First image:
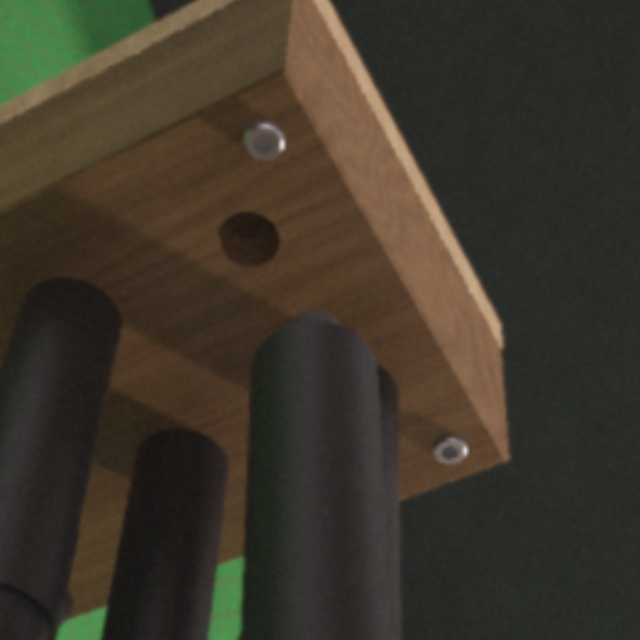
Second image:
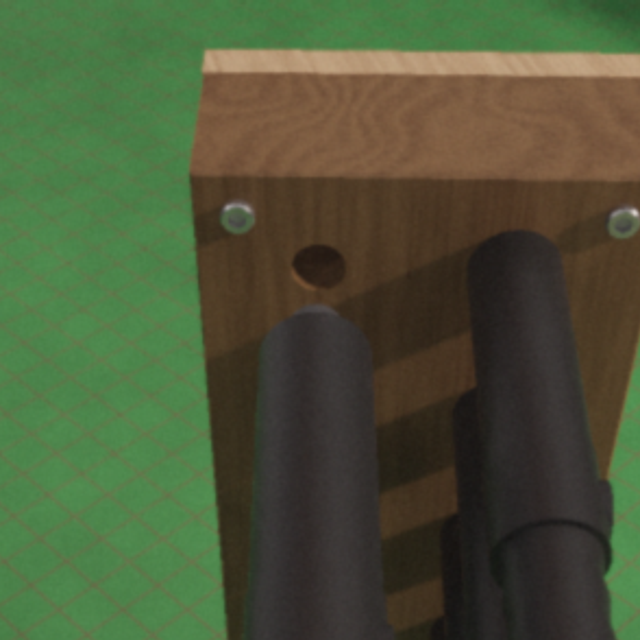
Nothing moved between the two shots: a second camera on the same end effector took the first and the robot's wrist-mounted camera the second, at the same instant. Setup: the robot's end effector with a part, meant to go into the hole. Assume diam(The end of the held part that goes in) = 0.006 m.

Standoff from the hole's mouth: 23.2 mm
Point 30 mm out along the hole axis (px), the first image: (226, 413)
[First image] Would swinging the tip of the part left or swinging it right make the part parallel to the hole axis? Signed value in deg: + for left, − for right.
-2.5
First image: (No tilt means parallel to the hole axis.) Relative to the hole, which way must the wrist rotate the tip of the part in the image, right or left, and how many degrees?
Right, 2.5 degrees
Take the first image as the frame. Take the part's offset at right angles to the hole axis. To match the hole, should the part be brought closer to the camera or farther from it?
Farther
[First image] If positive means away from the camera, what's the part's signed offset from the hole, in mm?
-4.9 mm
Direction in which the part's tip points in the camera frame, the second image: [0.00, -0.73, 0.68]
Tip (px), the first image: (313, 336)
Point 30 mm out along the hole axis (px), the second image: (312, 433)
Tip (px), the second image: (315, 326)
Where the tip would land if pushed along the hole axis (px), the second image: (320, 203)
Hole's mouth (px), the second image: (318, 267)
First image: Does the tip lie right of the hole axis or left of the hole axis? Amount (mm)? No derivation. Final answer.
Right, 7.6 mm
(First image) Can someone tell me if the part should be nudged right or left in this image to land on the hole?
It should be nudged left.
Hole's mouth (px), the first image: (248, 239)
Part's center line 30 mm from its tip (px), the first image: (315, 554)
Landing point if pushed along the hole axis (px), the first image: (322, 207)
